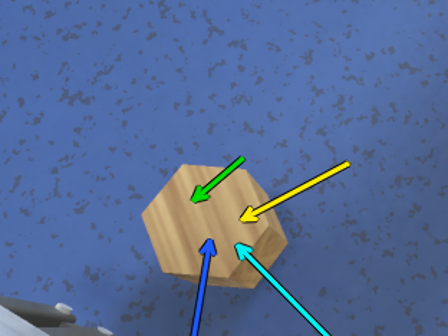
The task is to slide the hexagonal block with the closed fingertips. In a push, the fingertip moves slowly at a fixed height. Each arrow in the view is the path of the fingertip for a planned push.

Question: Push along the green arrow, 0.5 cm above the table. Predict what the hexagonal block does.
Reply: It slides, and turns counterclockwise by about 30° (seen from above).
